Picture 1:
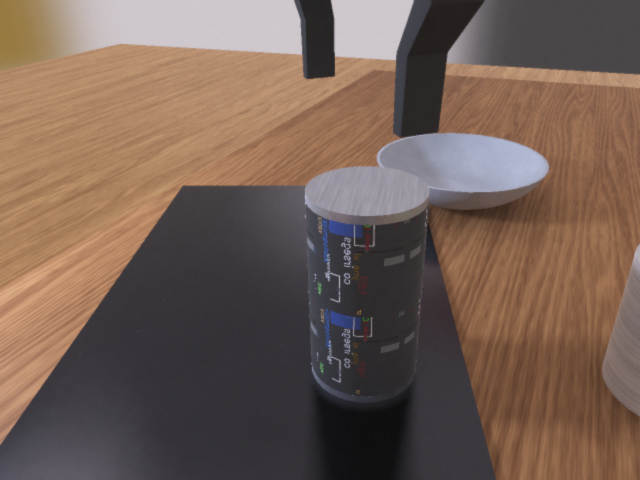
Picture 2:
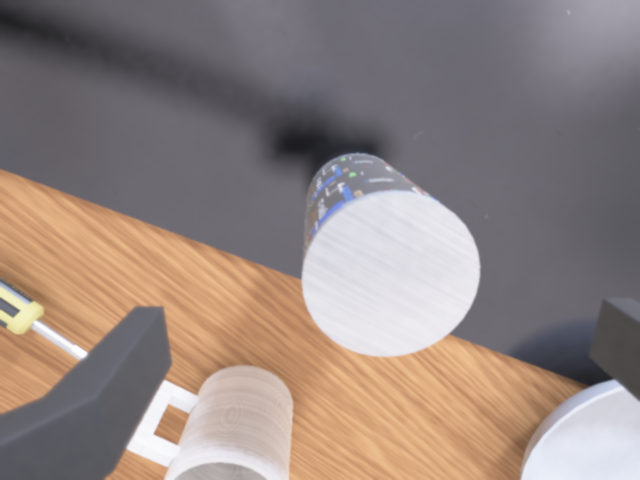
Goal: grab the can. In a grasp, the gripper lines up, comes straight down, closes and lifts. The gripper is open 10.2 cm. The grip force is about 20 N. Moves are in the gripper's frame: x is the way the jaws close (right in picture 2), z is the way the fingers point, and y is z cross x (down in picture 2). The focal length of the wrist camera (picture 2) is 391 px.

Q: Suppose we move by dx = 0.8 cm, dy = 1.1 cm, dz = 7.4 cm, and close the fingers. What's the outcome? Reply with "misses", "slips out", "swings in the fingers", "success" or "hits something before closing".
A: success

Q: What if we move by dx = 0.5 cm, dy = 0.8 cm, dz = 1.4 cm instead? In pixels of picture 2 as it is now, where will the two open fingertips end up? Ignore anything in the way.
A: (207, 332) and (572, 325)

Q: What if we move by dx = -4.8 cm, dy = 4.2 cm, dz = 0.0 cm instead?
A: (10, 475) and (389, 466)
